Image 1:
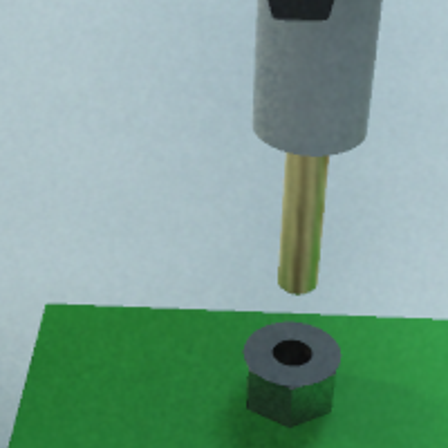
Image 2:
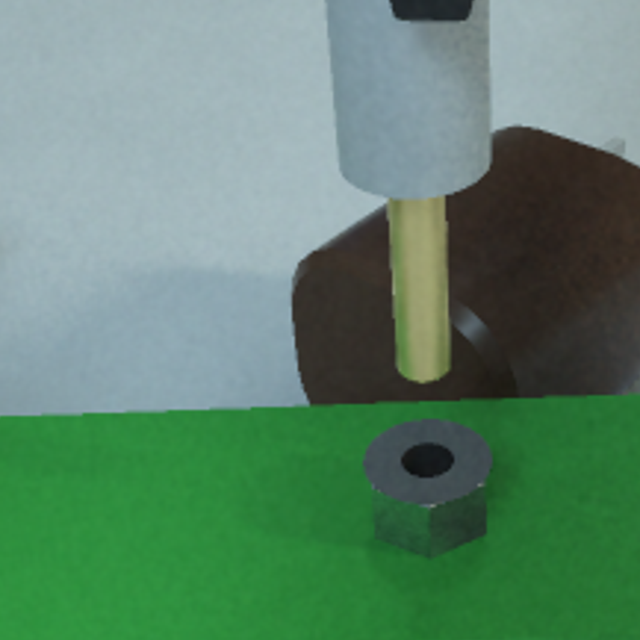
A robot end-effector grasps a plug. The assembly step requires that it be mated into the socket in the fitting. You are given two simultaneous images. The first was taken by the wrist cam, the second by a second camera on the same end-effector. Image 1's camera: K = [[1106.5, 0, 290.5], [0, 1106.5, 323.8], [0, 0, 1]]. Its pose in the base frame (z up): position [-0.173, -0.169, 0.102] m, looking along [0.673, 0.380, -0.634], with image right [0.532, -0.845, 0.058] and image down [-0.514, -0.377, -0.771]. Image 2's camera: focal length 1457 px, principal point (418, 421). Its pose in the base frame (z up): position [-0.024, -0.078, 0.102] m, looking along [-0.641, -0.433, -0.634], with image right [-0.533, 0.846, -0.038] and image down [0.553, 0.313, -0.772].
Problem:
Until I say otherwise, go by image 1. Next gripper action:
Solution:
It's lined up and straight, so guide it straight in.
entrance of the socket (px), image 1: (292, 353)
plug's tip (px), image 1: (297, 286)
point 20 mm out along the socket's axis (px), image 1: (305, 190)
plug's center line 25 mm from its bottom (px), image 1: (315, 53)
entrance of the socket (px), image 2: (427, 460)
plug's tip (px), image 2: (424, 371)
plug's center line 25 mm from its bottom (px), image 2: (410, 63)
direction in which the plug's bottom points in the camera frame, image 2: [0.04, 0.77, 0.63]
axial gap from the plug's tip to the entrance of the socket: 8.8 mm
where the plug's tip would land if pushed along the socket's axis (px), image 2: (428, 459)
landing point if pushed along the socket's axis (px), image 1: (292, 353)
